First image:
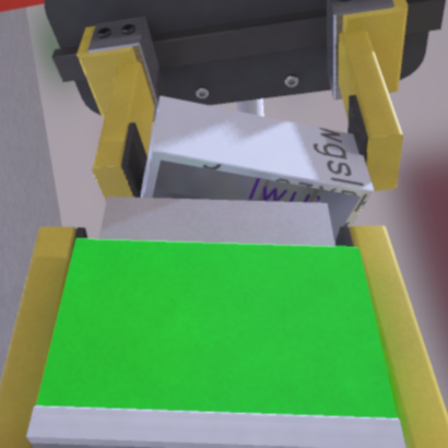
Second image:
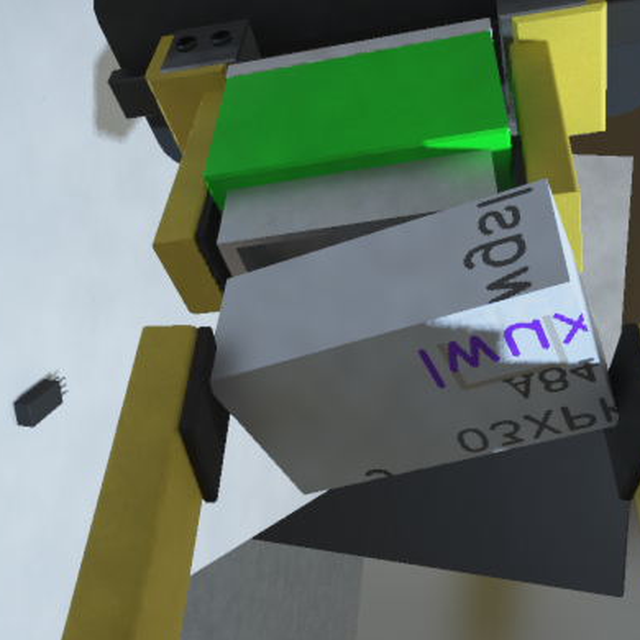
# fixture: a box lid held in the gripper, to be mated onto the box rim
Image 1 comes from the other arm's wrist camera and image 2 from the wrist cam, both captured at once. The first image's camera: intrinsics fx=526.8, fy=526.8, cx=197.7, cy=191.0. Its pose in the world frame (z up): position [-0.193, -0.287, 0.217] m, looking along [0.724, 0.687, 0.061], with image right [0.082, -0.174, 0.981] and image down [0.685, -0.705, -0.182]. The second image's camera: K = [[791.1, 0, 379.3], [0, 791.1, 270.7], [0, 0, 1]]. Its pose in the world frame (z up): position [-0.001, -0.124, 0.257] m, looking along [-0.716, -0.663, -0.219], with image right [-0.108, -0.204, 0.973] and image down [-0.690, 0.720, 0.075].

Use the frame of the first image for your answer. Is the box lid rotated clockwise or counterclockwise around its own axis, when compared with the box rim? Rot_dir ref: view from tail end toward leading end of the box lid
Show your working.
Across its leading end, its midline runs from (142, 199) to (347, 235)
Matched to the box rim, that would run from (141, 215) to (353, 220)
So it's rolled about 12° counterclockwise
Answer: Counterclockwise
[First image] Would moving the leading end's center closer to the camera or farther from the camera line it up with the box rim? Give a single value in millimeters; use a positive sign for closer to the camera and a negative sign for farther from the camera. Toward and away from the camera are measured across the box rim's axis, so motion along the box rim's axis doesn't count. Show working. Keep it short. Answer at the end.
Leading end at (247, 217), box rim at (215, 237)
Gap along the axis ≈ 8.2 mm
Pushed straight on, it lands at (248, 245)
Its miss has a component of 7.7 px farther from the camera
Scale that way ≈ 2.68 px/mm
Offset = 7.7 / 2.68 = 2.9 mm
Answer: +2.9
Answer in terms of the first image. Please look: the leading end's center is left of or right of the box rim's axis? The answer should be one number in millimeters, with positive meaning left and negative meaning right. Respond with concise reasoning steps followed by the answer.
Leading end at (247, 217), box rim at (215, 237)
Gap along the axis ≈ 8.2 mm
Pushed straight on, it lands at (248, 245)
Its miss has a component of 33.3 px right
Scale that way ≈ 4.36 px/mm
Offset = 33.3 / 4.36 = 7.6 mm
Answer: -7.6
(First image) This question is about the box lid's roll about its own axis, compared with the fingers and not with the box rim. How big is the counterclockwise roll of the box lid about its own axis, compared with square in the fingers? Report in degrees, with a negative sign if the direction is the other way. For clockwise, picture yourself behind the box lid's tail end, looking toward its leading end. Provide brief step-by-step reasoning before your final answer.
Across its leading end, its midline runs from (142, 199) to (347, 235)
Square in the fingers, that would run from (144, 228) to (356, 206)
So it's rolled about 23° counterclockwise
Answer: +23
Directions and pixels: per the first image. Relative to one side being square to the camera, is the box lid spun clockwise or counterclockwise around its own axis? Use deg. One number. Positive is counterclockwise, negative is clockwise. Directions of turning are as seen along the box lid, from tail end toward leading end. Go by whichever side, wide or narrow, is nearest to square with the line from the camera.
+18
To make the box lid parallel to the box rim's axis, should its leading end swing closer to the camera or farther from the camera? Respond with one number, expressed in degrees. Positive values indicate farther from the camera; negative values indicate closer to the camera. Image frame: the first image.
+3
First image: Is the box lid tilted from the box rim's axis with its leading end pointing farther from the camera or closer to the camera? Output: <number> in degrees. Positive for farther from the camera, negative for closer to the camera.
-3
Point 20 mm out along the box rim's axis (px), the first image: (215, 175)
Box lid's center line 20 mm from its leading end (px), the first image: (244, 164)
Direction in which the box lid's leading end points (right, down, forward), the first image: [-0.03, 0.69, -0.73]
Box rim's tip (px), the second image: (370, 277)
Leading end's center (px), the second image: (414, 298)
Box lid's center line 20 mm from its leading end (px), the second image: (417, 397)
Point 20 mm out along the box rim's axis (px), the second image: (369, 371)
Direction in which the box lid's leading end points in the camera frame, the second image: [0.02, -0.68, 0.73]
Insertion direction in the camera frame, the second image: [0.00, -0.72, 0.69]
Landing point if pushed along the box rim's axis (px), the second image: (413, 261)
